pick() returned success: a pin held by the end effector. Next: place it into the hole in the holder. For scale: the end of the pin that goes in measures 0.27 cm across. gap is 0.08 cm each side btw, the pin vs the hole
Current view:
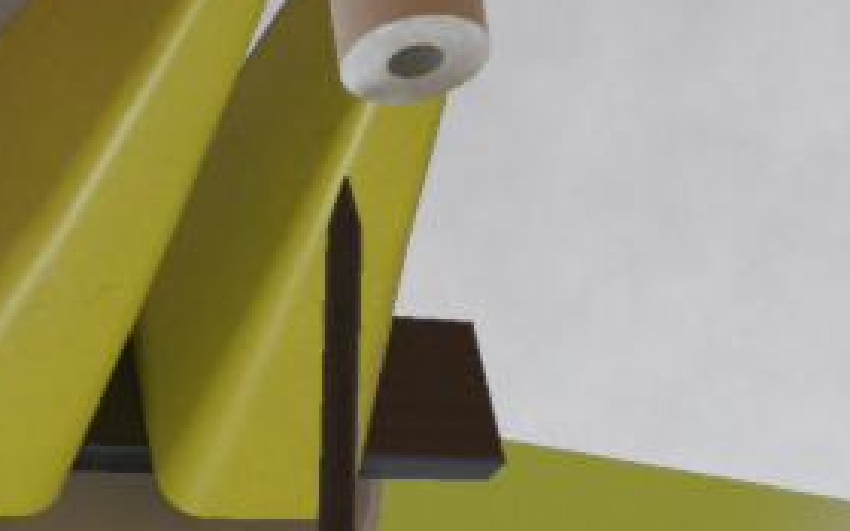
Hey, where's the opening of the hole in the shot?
(415, 61)

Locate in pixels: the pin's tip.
(346, 177)

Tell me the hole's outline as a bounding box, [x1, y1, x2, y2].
[386, 43, 444, 78]

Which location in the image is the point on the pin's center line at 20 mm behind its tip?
(339, 434)

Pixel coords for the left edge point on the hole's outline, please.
(386, 67)

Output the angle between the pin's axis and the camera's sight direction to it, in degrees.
62 deg

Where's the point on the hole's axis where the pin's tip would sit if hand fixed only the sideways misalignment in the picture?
(428, 143)

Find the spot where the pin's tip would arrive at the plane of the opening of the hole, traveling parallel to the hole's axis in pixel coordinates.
(334, 97)

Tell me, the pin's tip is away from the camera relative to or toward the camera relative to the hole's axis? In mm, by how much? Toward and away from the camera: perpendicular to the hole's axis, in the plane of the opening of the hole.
away, 2.6 mm

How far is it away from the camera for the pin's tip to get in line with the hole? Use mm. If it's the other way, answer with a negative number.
-2.6

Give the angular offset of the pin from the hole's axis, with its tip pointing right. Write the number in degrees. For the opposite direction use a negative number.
9

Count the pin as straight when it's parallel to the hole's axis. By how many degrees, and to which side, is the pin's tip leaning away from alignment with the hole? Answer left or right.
9 degrees, right
